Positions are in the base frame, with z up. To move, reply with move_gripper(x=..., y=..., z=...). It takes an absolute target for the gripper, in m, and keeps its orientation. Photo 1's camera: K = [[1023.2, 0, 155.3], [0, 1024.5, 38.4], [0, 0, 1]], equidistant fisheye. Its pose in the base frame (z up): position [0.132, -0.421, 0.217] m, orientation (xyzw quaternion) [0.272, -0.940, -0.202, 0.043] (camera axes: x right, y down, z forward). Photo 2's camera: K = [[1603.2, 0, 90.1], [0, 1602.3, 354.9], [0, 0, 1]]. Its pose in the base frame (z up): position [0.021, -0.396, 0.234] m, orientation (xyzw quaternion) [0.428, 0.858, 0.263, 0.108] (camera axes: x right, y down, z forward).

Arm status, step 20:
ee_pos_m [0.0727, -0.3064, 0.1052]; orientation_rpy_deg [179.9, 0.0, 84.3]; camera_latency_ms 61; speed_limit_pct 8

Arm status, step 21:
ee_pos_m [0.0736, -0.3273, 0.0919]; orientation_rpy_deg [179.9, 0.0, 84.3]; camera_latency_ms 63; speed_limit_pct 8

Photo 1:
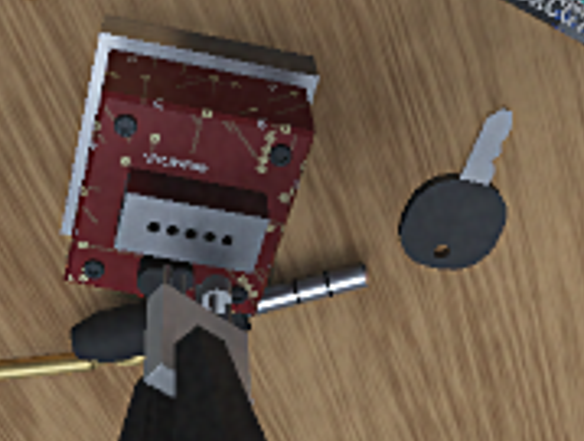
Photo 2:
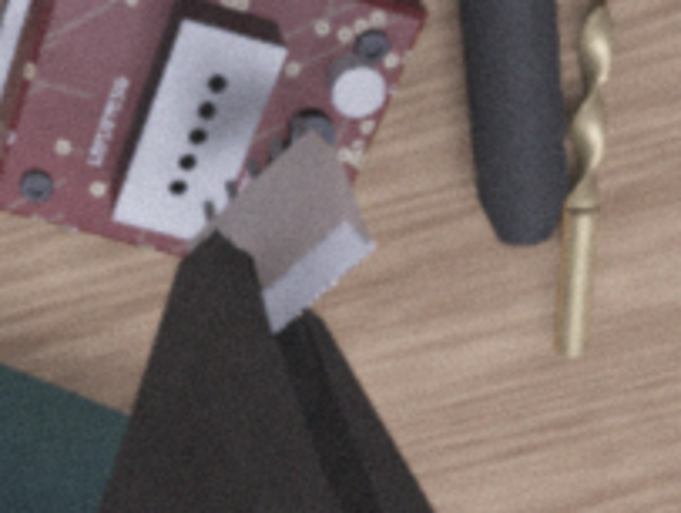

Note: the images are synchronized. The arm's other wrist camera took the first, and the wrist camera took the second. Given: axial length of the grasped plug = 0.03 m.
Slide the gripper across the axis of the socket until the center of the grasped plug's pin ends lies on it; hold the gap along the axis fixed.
move_gripper(x=0.0775, y=-0.3311, z=0.0919)

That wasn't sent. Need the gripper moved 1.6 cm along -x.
move_gripper(x=0.0576, y=-0.3273, z=0.0919)

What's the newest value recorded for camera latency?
63 ms
